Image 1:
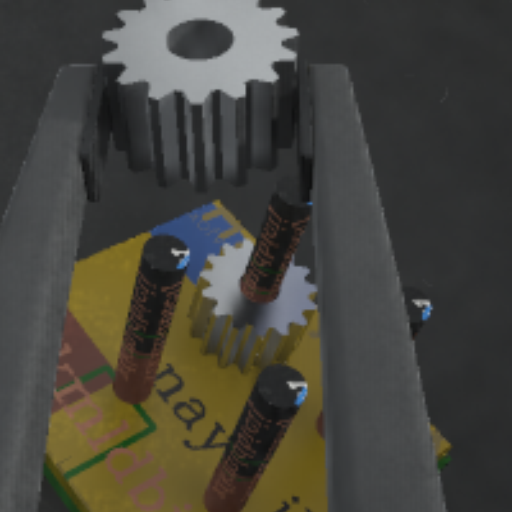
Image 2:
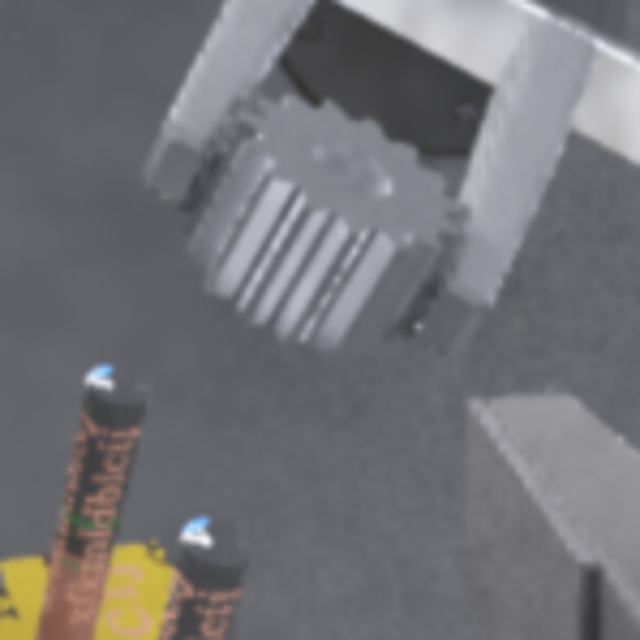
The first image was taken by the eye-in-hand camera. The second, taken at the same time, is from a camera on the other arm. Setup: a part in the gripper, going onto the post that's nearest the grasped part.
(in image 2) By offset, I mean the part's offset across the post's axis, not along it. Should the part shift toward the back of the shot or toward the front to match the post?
Toward the front
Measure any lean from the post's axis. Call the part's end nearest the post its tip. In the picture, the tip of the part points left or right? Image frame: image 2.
left
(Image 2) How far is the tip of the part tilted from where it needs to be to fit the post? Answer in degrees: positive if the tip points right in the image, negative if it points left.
-13°
